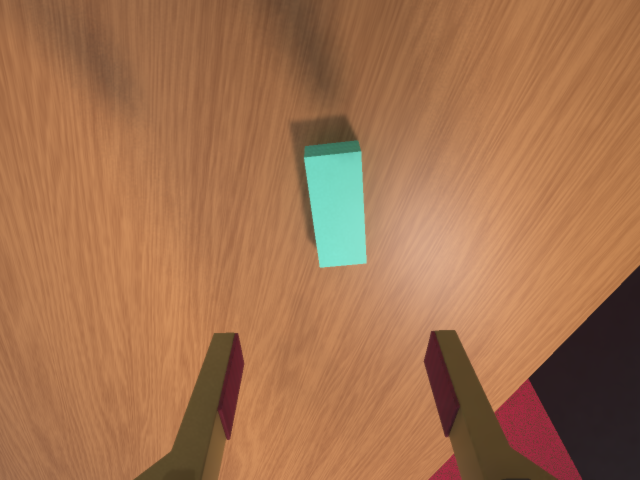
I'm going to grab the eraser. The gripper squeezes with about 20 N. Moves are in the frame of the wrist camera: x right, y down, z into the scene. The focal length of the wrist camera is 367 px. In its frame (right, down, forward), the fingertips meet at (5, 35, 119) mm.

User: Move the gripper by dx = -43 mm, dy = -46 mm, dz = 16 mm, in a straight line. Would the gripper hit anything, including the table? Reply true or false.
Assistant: false

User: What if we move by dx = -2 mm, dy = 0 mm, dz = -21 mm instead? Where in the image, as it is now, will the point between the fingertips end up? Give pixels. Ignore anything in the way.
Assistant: (330, 371)

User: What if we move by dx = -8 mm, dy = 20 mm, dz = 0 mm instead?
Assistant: (309, 410)

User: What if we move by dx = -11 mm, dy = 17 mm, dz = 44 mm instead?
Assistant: (305, 357)

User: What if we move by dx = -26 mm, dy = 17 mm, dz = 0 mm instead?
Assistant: (252, 399)
